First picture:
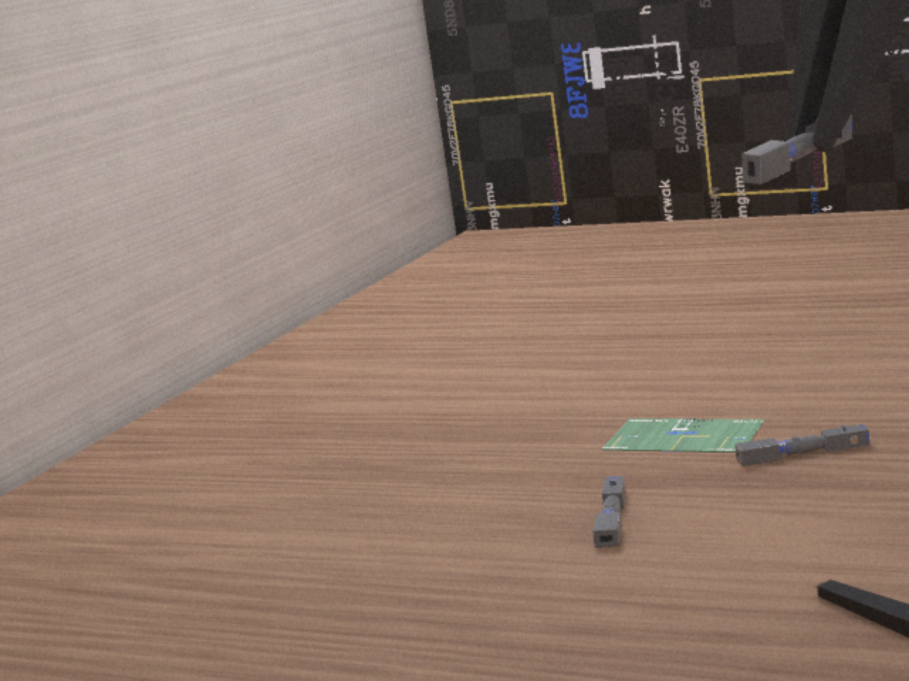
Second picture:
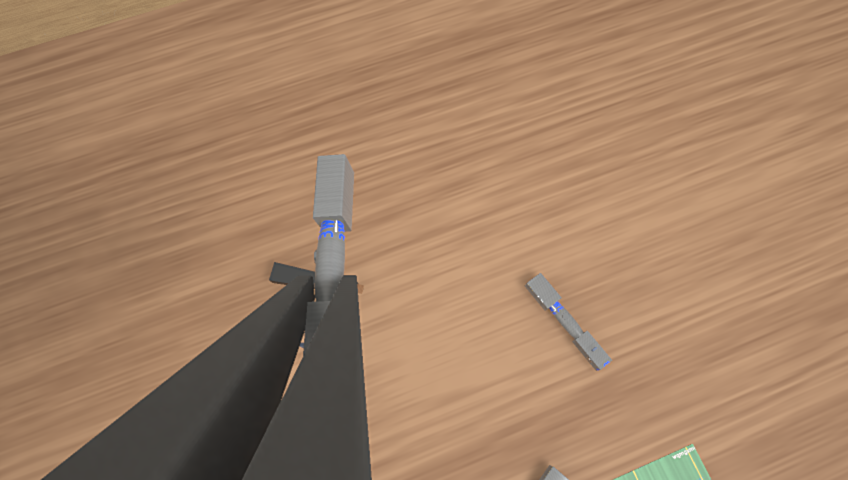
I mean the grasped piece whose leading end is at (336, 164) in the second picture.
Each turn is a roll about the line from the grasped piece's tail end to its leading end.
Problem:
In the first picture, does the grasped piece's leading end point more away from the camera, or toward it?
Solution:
Toward
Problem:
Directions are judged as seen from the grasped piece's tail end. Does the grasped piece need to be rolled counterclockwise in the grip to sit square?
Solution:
No
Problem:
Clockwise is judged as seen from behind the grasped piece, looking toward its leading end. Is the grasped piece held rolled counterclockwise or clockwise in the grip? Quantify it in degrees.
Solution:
6.2° counterclockwise
